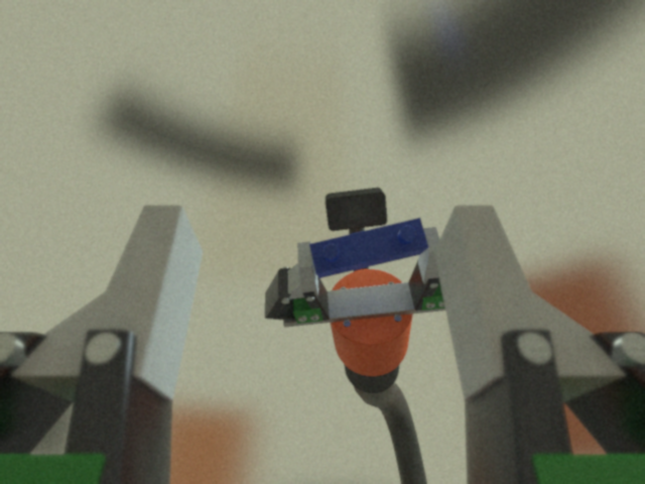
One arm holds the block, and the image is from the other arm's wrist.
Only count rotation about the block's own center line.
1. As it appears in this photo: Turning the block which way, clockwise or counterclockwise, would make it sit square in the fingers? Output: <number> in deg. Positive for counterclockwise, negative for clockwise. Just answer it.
-7
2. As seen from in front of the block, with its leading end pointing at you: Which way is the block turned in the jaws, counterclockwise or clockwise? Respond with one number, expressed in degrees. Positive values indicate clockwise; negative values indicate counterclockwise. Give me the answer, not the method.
-7
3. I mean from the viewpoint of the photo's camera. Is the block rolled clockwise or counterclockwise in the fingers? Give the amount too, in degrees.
Counterclockwise, 7°
